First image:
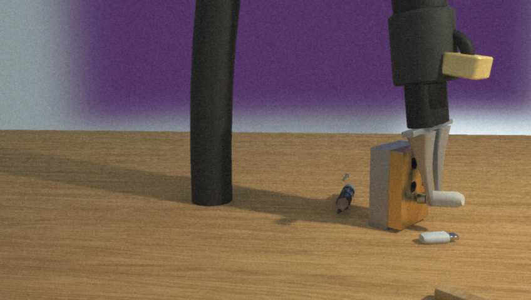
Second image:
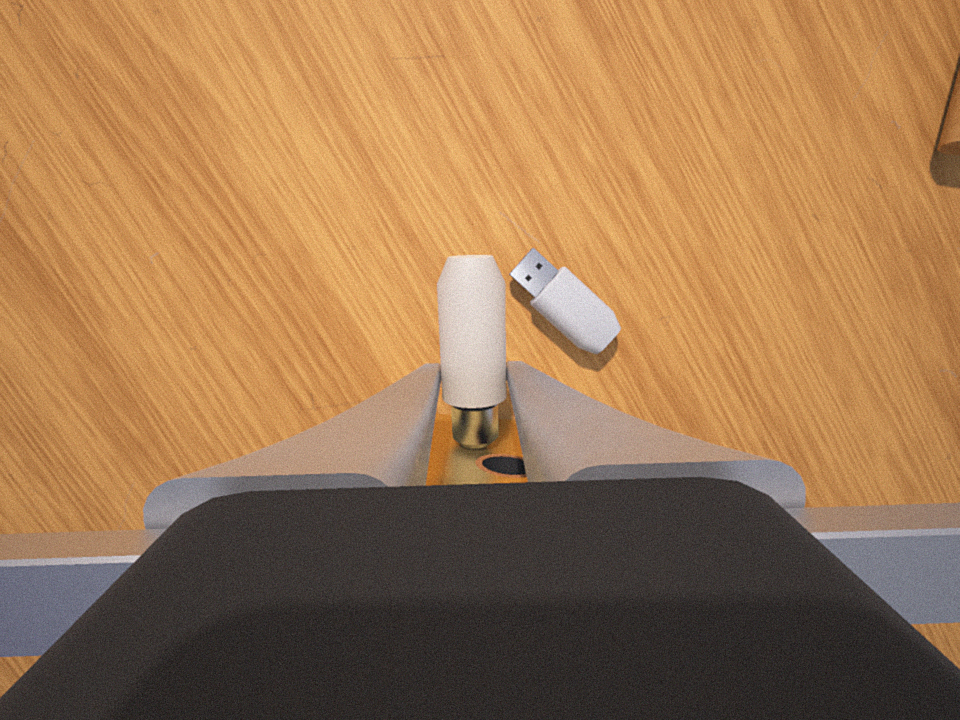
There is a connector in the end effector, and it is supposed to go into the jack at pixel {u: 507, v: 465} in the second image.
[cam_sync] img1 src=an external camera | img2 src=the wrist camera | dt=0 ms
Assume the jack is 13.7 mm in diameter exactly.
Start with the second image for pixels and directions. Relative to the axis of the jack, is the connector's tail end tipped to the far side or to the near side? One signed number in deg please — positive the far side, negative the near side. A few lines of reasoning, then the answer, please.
If it were straight, the connector would be seen about 72° from end-on
It's seen about 65° from end-on
Its tail end leans 72 - 65 = 7° to the near side, so its tip points to the far side
So: -7
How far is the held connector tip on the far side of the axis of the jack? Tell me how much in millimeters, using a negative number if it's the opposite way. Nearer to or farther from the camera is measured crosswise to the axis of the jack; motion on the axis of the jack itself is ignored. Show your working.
The second image: tip at (475, 441), jack at (507, 465)
The first image: tip at (417, 197), jack at (413, 186)
Let g be the gap along the axis, d the offset away from the second image's camera, and s the offset to the right in the second image
s ≈ -9.5 mm
In the second image it looks 5.7 mm out along the axis: 0.94 g + 0.34 d + 0.01 s = 5.7
In the first image it looks 12.2 mm across the axis (down is positive): 0.98 d + 0.22 s = 12.2
Solving: g = 0.9 mm, d = 14.6 mm
So: +14.6
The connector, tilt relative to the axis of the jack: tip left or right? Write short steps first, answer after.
Tip at (475, 441)
50 mm back along its center line: (470, 268)
If it were straight, that would be at (490, 268)
The difference has a component of 18.9 px left
At about 3.67 px/mm, that's 18.9 / 3.67 = 5.1 mm
Its tail end leans asin(5.1 / 50) = 6° that way, so its tip points right
So: Right
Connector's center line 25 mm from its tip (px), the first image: (438, 198)
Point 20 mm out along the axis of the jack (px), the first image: (429, 189)
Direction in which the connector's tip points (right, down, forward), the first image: [-0.78, 0.01, 0.63]
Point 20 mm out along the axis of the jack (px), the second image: (515, 391)
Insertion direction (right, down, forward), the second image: [-0.09, 0.99, 0.15]
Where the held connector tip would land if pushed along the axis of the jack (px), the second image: (475, 444)
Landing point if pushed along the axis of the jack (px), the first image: (416, 197)
